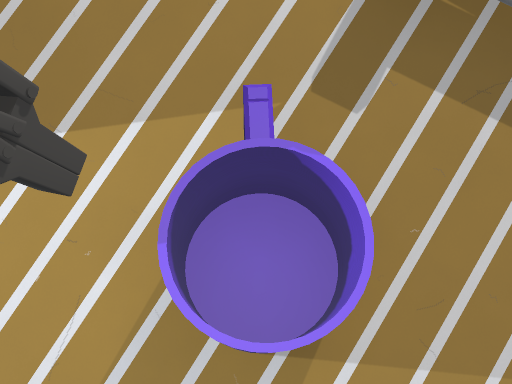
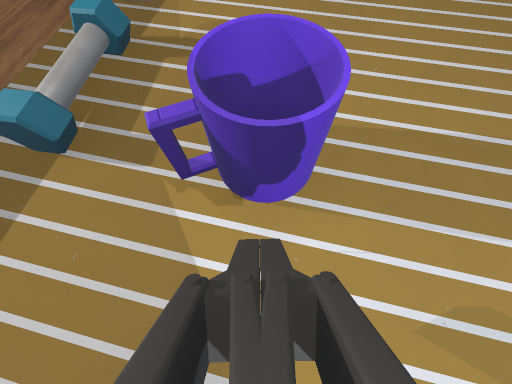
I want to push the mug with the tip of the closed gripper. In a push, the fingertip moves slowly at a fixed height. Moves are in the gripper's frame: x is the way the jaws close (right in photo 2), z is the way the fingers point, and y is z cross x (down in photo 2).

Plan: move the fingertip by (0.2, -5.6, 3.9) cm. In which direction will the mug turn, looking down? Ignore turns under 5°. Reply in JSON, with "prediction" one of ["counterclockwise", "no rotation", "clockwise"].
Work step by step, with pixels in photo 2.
The push goes from (259, 262) to (260, 143).
In photo 2, it goes mostly up.
The center of mass is at (258, 131). Projected to the push's height, it's at (258, 112).
The push's line passes through the center of mass.
Pushing up, through the center of mass, slides it with almost no turn.
Answer: {"prediction": "no rotation"}

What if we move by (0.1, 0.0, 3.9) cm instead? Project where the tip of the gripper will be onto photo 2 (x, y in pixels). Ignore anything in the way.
(260, 233)

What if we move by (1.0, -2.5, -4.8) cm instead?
(301, 260)
